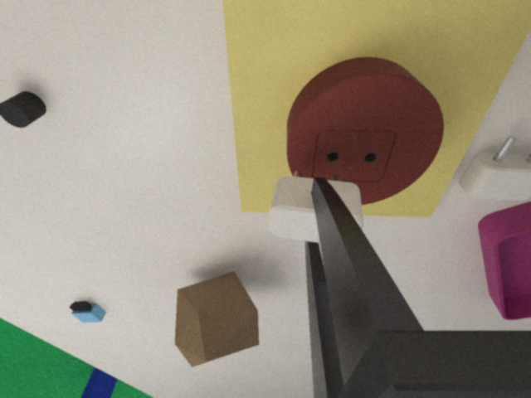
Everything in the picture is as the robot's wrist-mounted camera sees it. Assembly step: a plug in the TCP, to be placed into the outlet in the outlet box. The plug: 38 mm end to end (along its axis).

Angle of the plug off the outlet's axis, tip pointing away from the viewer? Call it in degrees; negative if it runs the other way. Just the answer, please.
3
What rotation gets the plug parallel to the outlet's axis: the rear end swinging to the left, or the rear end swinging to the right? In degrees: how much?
6° right
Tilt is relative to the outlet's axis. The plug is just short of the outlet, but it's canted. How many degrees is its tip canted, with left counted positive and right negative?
-6°
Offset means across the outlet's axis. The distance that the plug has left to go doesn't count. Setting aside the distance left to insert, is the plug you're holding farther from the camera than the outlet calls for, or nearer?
Farther
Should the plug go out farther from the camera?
No
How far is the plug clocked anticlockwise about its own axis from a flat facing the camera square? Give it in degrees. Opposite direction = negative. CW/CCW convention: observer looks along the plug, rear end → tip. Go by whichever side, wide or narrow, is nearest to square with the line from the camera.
-4
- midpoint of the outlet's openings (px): (351, 157)
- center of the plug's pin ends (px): (317, 175)
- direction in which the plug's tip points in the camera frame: [0.18, -0.64, 0.75]
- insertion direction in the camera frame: [0.06, -0.66, 0.75]
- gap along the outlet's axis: 6 mm
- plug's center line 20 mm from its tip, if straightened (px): (320, 200)
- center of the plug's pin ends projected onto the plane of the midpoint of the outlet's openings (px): (316, 168)
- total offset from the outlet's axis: 19 mm
